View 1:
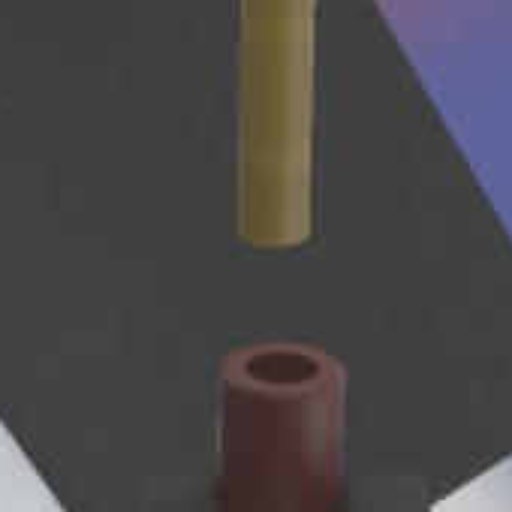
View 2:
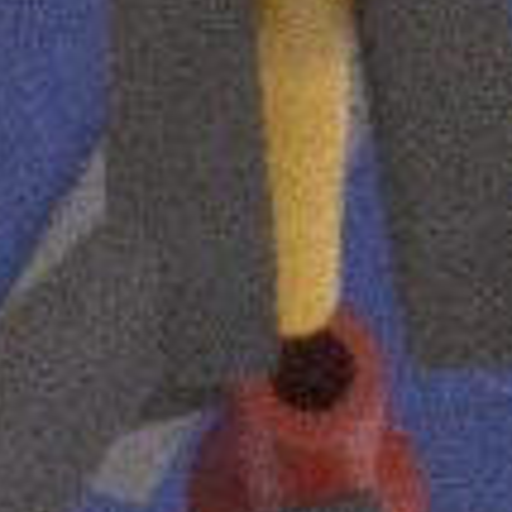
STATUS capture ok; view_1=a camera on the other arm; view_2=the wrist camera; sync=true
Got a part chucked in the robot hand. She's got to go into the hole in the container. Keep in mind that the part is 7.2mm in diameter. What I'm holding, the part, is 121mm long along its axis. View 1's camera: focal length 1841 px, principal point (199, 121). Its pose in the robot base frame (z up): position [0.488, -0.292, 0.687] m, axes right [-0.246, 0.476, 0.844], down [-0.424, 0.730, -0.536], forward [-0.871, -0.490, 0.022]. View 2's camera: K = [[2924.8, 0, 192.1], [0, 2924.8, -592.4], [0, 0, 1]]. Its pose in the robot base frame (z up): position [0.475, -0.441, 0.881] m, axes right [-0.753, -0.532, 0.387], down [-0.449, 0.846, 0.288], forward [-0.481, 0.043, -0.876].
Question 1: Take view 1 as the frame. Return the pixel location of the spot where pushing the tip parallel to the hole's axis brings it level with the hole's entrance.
(270, 373)

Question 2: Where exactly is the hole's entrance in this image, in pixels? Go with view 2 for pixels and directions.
(311, 369)

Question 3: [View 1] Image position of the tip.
(272, 233)

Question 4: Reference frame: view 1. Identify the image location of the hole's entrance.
(282, 367)

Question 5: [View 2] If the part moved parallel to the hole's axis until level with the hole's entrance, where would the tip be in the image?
(292, 359)

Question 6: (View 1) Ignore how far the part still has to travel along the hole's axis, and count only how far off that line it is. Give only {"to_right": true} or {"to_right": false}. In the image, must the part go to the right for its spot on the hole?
{"to_right": true}

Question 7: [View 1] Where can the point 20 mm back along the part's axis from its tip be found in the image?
(276, 44)

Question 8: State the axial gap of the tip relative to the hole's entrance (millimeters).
15.6 mm

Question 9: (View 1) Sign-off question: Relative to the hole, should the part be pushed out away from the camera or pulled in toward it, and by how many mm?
Out away from the camera, 1.5 mm

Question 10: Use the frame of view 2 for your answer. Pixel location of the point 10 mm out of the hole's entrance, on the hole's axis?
(313, 327)

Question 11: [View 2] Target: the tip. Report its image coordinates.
(293, 292)

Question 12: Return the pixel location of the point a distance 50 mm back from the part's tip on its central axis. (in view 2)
(300, 26)
